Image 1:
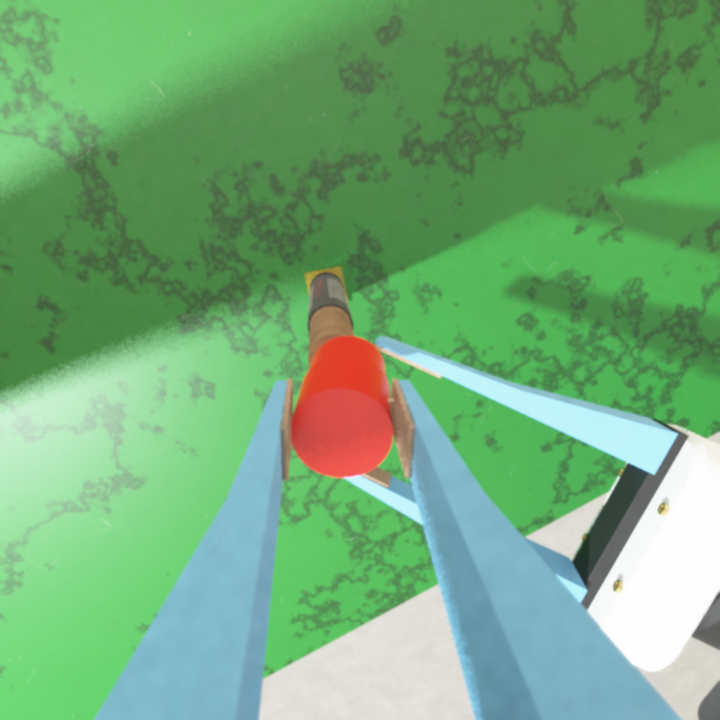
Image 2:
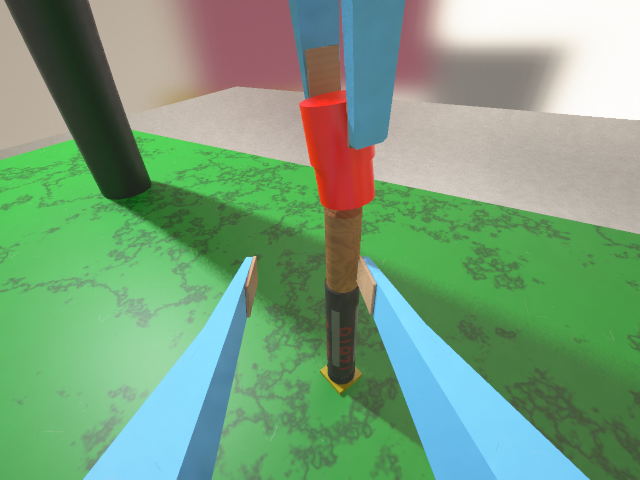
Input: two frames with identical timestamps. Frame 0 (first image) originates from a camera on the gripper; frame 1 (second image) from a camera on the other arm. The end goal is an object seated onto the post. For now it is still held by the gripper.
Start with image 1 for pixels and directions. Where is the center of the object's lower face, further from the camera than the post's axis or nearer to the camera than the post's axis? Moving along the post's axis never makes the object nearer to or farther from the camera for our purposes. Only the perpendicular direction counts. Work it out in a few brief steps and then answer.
Image 1: leading end at (348, 369), post at (334, 360)
Image 2: leading end at (347, 197), post at (343, 208)
Let g be the gap along the axis, d the offset away from image 1's camera, and s the offset to the right in image 1
s ≈ 4.6 mm
In image 1 it looks 3.9 mm out along the axis: 0.31 g + 0.95 d - 0.04 s = 3.9
In image 2 it looks 5.4 mm out along the axis: 0.86 g - 0.32 d - 0.39 s = 5.4
Solving: g = 8.9 mm, d = 1.4 mm
Answer: Further
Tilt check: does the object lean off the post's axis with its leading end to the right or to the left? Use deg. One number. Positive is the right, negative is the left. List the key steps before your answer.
Leading end at (348, 369)
30 mm back along its center line: (343, 411)
If it were straight, that would be at (354, 402)
The difference has a component of 11.7 px to the left
At about 3.39 px/mm, that's 11.7 / 3.39 = 3.5 mm
Its tail end leans asin(3.5 / 30) = 7° that way, so its leading end points to the right
Answer: 7
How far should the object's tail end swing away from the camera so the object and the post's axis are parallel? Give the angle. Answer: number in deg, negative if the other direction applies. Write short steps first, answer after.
Leading end at (348, 369)
30 mm back along its center line: (343, 411)
If it were straight, that would be at (354, 402)
The difference has a component of 7.4 px further from the camera
At about 3.12 px/mm, that's 7.4 / 3.12 = 2.4 mm
Its tail end leans asin(2.4 / 30) = 5° that way, so its leading end points nearer to the camera
Answer: -5
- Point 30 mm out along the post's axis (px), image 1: (337, 389)
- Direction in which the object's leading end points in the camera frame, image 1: [0.02, -0.40, 0.92]
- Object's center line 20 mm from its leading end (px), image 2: (342, 155)
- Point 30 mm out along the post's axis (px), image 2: (344, 149)
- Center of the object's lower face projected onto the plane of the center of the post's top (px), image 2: (346, 213)
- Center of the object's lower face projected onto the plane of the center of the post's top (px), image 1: (346, 361)
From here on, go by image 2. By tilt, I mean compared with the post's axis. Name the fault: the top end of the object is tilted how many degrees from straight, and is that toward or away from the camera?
2 degrees away from the camera
